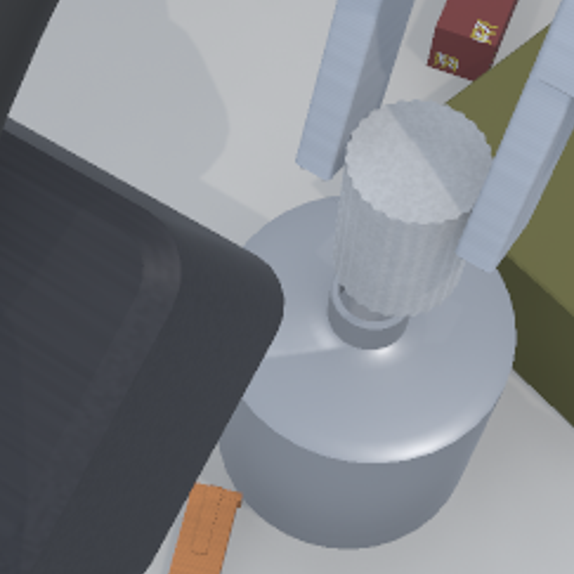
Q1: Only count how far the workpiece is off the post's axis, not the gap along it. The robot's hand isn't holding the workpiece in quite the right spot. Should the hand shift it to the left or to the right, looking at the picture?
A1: It should shift it to the left.
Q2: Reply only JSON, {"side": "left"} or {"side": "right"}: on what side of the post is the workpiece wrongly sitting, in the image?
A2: {"side": "right"}
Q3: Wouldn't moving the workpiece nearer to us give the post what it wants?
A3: No
